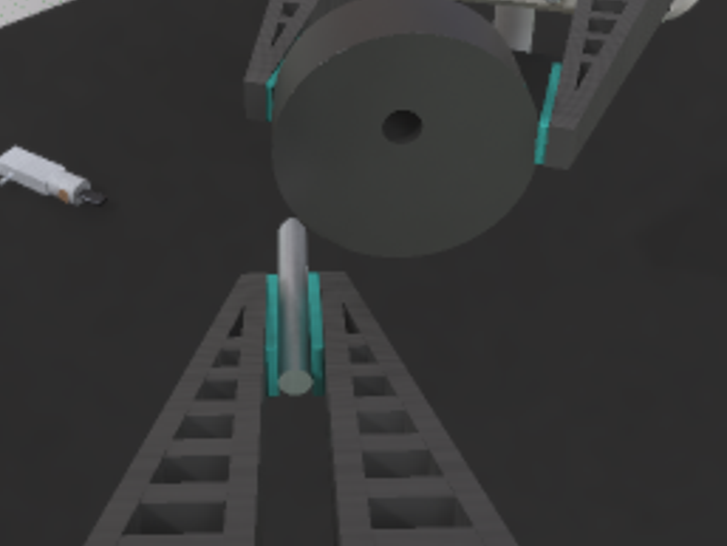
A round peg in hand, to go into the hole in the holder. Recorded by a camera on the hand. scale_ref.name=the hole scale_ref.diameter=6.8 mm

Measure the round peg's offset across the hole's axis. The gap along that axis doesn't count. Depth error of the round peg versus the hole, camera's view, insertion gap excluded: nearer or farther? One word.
farther
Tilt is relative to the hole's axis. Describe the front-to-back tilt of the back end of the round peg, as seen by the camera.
Leaning toward the camera
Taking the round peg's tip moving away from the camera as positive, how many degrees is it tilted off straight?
2.1°
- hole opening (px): (402, 127)
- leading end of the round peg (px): (292, 223)
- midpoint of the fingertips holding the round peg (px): (293, 295)
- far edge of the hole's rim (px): (403, 143)
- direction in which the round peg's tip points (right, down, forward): [-0.01, -0.50, 0.87]
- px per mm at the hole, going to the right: 5.9
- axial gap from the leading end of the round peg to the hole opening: 1.0 mm
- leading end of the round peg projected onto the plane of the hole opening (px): (292, 220)
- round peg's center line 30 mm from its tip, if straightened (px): (294, 342)
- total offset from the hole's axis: 26.9 mm
